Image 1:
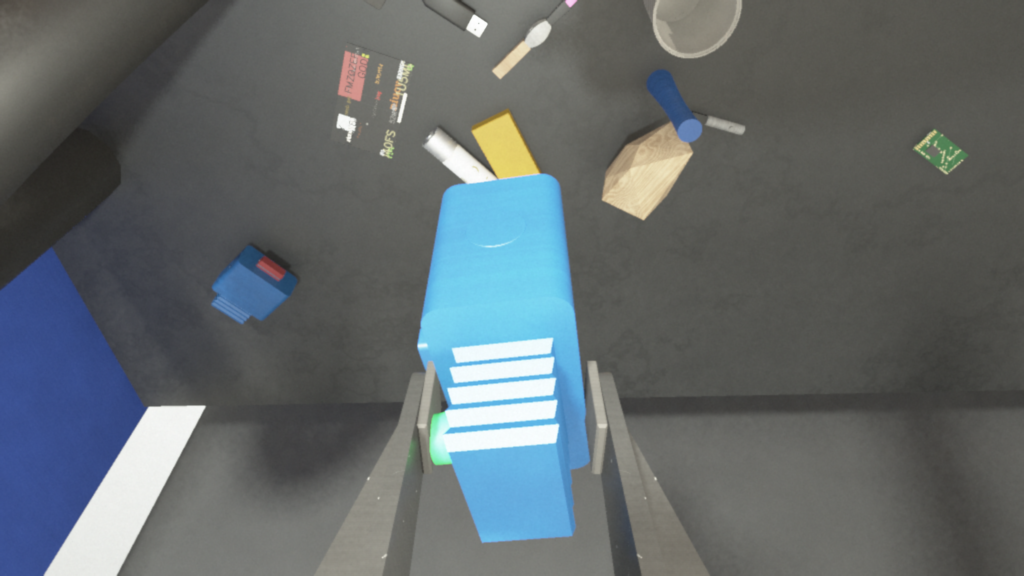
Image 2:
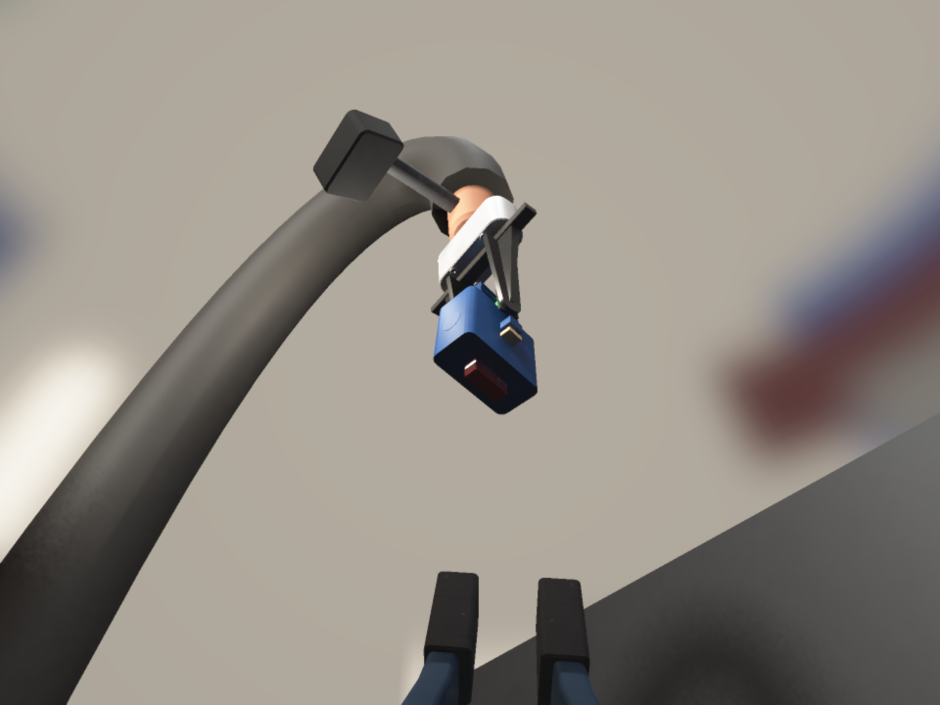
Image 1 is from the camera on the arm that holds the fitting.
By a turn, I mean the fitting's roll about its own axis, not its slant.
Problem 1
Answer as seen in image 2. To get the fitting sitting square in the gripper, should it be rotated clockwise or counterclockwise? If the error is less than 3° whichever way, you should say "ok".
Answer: counterclockwise
